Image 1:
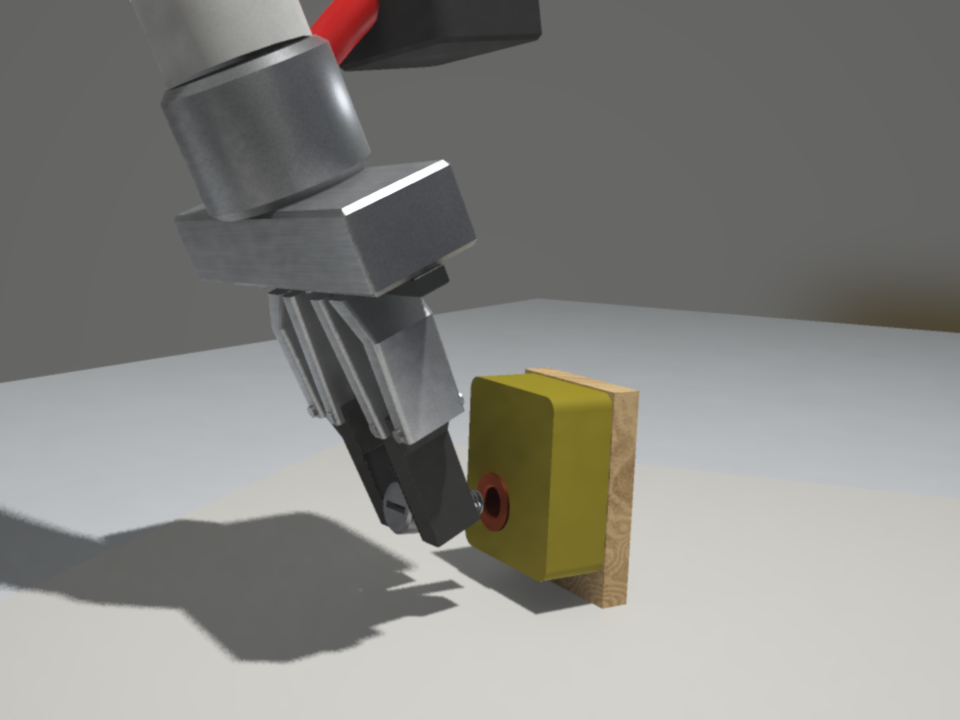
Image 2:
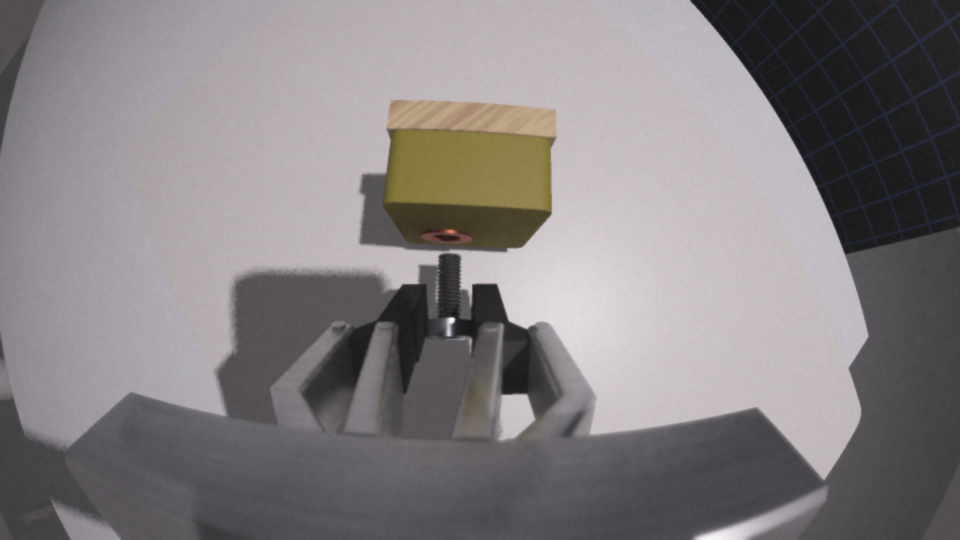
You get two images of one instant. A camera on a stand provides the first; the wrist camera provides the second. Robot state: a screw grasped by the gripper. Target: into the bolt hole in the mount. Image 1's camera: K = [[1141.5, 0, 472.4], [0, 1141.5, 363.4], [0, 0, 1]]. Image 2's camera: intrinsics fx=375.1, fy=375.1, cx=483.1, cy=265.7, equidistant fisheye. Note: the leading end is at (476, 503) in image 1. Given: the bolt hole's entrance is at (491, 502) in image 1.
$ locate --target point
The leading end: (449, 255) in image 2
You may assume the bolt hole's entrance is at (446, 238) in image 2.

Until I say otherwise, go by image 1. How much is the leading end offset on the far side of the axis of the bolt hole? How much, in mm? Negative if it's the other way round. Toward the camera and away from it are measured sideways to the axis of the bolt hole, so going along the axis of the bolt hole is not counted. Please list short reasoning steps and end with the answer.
Image 1: leading end at (476, 503), bolt hole at (491, 502)
Image 2: leading end at (449, 255), bolt hole at (446, 238)
Let g be the gap along the axis, d the offset away from image 1's camera, and s the offset downward in image 1
s ≈ -0.1 mm
In image 1 it looks 5.3 mm out along the axis: 0.85 g + 0.53 d = 5.3
In image 2 it looks 1.8 mm across the axis (right is positive): -0.94 d + 0.35 s = 1.8
Solving: g = 7.5 mm, d = -2.0 mm
Answer: -2.0
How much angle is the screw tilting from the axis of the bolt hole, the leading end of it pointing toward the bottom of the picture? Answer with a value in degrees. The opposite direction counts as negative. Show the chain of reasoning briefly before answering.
Leading end at (476, 503)
30 mm back along its center line: (405, 506)
If it were straight, that would be at (403, 513)
The difference has a component of 6.1 px toward the top of the picture
At about 2.9 px/mm, that's 6.1 / 2.9 = 2.1 mm
Its tail end leans asin(2.1 / 30) = 4° that way, so its leading end points toward the bottom of the picture
Answer: +4
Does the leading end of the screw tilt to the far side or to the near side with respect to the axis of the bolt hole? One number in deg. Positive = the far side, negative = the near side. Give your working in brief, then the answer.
If it were straight, the screw would be seen about 59° from end-on
It's seen about 56° from end-on
Its tail end leans 59 - 56 = 3° to the near side, so its leading end points to the far side
Answer: +3
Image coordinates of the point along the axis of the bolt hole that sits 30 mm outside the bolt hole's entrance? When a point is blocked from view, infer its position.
(419, 511)
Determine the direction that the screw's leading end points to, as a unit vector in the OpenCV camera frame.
[0.83, 0.03, 0.56]
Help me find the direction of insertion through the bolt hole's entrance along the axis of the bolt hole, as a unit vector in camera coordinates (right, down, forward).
[0.85, -0.04, 0.52]
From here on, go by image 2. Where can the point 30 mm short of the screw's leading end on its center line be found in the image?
(448, 329)
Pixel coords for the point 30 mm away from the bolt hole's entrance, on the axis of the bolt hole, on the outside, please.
(442, 310)
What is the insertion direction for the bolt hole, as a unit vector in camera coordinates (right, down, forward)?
[0.04, -0.99, 0.14]
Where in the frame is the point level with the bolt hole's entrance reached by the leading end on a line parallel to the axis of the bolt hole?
(450, 238)
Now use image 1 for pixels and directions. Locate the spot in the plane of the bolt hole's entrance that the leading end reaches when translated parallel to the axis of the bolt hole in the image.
(493, 501)
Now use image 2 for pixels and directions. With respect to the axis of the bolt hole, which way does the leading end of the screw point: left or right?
left
